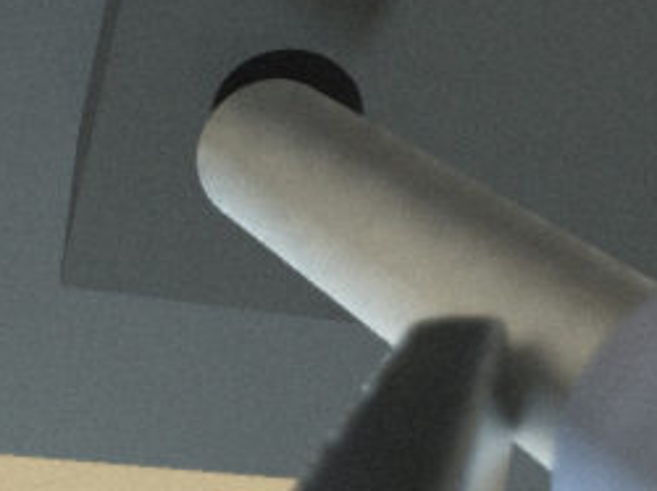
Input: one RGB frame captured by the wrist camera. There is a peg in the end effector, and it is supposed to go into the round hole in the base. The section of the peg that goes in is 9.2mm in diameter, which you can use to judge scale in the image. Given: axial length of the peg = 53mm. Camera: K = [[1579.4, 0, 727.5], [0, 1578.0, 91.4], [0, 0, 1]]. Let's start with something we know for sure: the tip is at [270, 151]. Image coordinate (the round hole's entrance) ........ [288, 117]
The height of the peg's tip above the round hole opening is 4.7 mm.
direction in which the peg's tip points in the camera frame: [-0.61, -0.24, 0.75]
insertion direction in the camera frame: [-0.30, -0.40, 0.86]
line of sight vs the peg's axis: 28 deg
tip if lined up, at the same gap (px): [293, 148]
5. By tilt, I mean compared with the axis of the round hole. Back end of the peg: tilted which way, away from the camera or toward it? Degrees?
Toward the camera, 6°
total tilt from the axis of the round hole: 21 deg
